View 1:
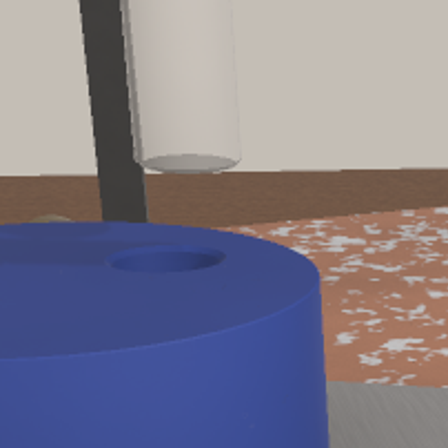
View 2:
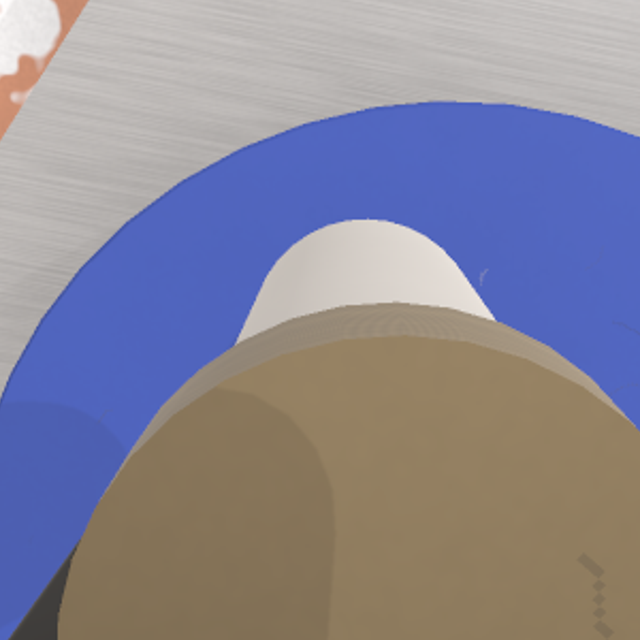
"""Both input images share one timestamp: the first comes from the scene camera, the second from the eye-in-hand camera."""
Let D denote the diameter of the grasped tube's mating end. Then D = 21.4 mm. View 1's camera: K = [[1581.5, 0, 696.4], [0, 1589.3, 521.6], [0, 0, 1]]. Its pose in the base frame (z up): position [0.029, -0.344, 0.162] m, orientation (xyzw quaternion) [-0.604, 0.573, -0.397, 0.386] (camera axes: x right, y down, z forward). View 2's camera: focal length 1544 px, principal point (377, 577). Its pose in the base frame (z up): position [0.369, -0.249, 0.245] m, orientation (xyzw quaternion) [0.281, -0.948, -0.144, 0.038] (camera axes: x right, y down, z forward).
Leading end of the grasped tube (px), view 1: (189, 163)
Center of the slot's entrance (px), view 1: (165, 258)
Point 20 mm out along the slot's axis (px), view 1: (157, 162)
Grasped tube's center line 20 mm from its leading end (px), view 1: (181, 64)
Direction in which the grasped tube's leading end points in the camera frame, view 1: [-0.05, 0.91, 0.41]
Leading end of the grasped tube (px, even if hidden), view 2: (365, 334)
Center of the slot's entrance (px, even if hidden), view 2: (369, 369)
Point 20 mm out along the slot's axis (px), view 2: (366, 404)
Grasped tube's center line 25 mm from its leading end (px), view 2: (369, 379)
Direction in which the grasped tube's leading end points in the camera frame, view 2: [-0.02, -0.29, 0.96]
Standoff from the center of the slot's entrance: 19.4 mm
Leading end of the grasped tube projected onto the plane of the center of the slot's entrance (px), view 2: (368, 308)
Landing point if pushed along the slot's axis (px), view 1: (197, 255)
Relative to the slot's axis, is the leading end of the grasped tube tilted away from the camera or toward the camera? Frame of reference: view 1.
Away
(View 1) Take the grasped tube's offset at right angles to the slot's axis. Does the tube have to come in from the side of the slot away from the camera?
Yes
